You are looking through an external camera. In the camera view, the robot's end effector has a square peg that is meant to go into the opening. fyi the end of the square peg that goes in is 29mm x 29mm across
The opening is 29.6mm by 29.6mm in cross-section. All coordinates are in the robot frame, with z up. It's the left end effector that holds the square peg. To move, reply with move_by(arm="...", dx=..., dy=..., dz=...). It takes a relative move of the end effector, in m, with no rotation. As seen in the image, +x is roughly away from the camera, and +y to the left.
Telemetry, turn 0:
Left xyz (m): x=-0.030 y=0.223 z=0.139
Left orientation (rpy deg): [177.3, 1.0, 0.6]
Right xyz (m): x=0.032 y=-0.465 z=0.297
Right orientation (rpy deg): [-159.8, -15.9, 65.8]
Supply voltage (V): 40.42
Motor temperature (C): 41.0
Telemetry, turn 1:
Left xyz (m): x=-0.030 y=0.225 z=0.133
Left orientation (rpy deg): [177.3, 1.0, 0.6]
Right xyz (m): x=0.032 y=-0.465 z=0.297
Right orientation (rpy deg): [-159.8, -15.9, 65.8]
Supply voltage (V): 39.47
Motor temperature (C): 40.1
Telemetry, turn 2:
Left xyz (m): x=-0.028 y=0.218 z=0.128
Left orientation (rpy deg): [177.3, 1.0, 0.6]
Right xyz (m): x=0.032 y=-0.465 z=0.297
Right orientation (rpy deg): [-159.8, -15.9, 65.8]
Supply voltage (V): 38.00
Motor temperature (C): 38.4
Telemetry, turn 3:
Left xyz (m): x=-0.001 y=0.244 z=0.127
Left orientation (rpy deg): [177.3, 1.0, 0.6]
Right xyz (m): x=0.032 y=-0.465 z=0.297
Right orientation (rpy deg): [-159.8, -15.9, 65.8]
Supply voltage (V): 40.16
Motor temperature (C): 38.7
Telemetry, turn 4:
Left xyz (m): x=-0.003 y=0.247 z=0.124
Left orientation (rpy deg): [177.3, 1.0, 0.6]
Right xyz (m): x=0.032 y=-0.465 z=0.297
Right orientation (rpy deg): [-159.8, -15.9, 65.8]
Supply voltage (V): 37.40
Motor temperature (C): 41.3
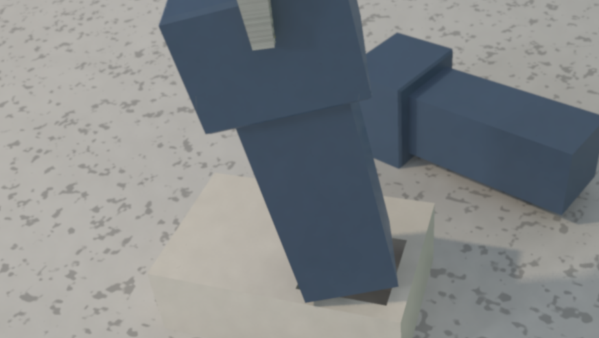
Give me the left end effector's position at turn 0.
x=-0.030 y=0.223 z=0.139

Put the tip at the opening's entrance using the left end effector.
move_by(arm="left", dx=0.003, dy=-0.001, dz=-0.005)
